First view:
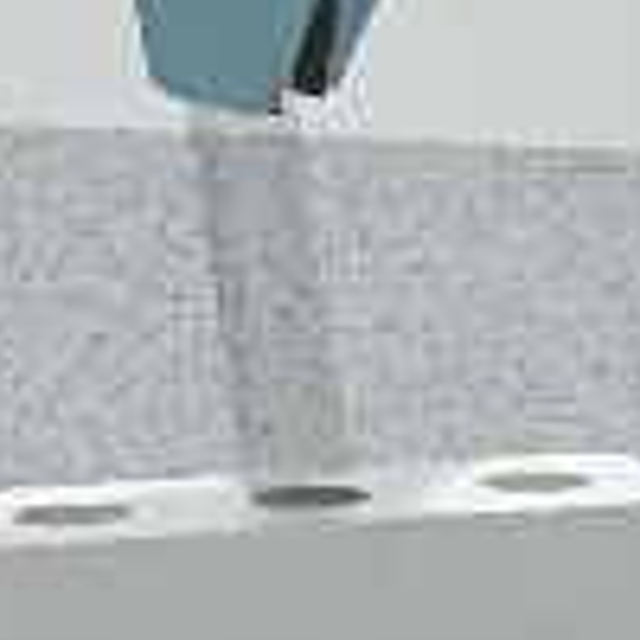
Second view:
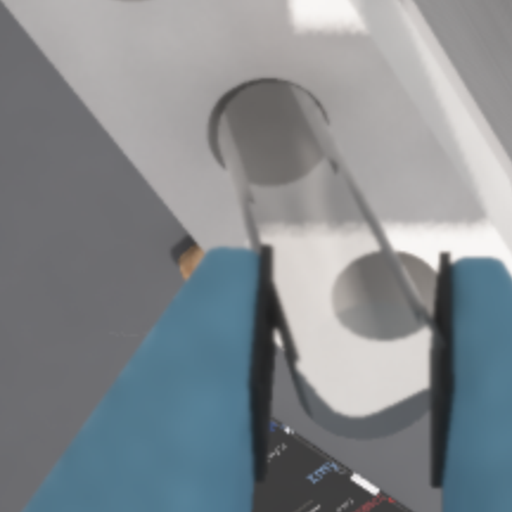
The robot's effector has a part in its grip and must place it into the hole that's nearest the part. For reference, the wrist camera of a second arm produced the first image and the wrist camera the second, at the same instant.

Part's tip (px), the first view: [300, 485]
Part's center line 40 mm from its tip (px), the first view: [249, 162]
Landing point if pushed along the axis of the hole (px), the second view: [270, 125]

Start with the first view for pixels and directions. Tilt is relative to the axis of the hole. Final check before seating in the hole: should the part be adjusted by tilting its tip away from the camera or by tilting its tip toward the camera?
It should be adjusted by tilting its tip 11° away from the camera.

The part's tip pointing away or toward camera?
toward
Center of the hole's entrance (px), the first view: [309, 497]
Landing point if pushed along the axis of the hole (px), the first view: [300, 496]
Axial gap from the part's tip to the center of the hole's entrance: 1 mm
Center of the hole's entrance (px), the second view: [268, 133]

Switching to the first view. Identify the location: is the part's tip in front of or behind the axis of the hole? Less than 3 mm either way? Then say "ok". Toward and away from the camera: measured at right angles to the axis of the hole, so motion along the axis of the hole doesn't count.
ok
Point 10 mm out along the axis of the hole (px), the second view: [268, 174]

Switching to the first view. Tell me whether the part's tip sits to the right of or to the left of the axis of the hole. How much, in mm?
Left, 1 mm

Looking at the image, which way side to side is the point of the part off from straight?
Right

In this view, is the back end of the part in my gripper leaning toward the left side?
Yes
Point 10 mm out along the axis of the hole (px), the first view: [305, 418]
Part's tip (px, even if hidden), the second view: [270, 130]
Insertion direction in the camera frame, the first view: [0.01, 0.94, 0.34]
